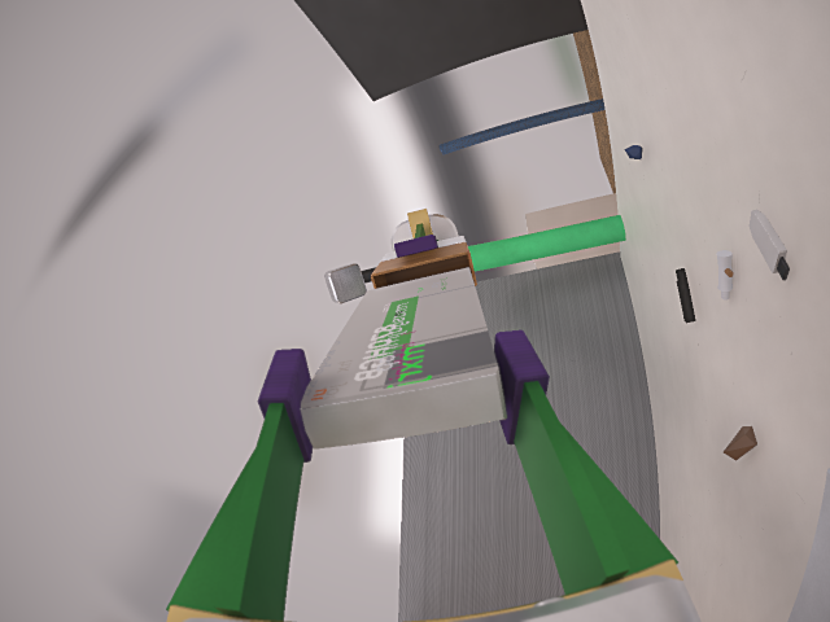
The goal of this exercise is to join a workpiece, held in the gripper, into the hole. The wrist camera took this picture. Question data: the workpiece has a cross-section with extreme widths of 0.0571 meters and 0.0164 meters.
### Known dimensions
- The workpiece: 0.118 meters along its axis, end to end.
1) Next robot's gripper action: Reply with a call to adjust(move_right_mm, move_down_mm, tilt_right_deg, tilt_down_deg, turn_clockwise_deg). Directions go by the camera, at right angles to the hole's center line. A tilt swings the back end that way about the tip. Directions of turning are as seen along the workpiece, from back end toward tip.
adjust(0.1, 0.4, 0, 0, 0)

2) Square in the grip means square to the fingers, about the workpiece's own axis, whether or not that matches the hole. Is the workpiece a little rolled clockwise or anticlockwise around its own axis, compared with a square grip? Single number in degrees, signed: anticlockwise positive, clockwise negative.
10.8

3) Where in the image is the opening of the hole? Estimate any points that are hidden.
(423,280)

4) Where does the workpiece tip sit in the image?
(421,292)

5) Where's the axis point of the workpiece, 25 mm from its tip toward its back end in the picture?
(418,307)

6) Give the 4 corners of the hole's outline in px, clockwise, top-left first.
(372,276), (467,254), (474,284), (381,305)

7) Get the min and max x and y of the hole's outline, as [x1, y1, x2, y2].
[372, 254, 474, 305]

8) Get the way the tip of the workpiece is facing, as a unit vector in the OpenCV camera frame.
[0.07, -0.33, 0.94]

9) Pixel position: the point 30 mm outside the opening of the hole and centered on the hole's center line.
(421,294)

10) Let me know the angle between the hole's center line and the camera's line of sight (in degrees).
14.9

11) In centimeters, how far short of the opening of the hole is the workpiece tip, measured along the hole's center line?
Unclear from nearly end-on: roughly 1.00 to 3.50 cm. A side view would help.

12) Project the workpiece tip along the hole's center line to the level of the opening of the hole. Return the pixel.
(423,279)

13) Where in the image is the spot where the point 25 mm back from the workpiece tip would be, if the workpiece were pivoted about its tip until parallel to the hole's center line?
(418,307)
